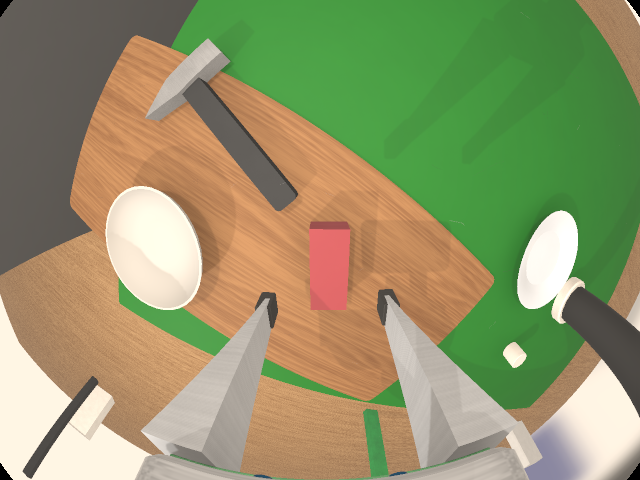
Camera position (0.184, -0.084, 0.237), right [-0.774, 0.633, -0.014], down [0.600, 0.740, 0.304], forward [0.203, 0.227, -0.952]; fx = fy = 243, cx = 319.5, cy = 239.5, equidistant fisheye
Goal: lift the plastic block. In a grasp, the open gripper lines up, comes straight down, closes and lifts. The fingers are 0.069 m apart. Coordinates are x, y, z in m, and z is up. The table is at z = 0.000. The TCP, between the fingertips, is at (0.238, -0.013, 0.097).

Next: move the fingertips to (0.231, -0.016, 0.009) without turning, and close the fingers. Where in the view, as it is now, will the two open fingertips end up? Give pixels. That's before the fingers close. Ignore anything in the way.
(295, 250) and (364, 248)

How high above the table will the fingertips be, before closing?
0.009 m

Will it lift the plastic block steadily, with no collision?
Yes

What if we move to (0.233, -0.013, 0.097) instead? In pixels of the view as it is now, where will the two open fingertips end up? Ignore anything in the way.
(281, 299) and (382, 296)

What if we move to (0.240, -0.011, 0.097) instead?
(277, 305) and (376, 302)
